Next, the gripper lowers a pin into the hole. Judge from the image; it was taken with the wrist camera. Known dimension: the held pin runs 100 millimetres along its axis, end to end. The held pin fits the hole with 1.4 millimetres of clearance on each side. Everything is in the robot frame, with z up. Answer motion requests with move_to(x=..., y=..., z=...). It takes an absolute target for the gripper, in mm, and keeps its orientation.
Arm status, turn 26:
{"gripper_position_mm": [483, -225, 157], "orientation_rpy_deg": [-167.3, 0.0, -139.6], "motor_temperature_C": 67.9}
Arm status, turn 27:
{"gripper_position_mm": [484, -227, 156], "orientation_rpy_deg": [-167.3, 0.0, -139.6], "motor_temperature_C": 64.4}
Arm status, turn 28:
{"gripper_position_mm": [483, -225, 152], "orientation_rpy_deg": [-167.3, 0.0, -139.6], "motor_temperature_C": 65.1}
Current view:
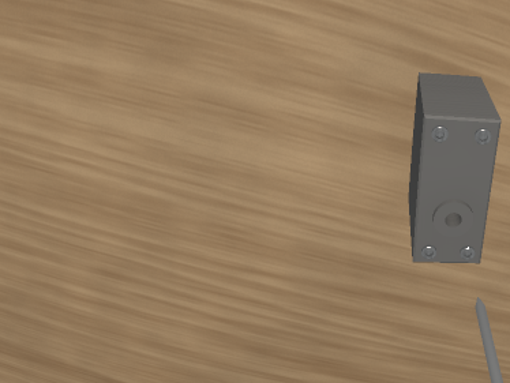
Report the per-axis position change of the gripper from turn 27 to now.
[-1, 2, -4]
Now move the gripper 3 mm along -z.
move_to(x=483, y=-225, z=149)
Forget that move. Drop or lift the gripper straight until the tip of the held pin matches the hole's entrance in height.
move_to(x=483, y=-225, z=112)
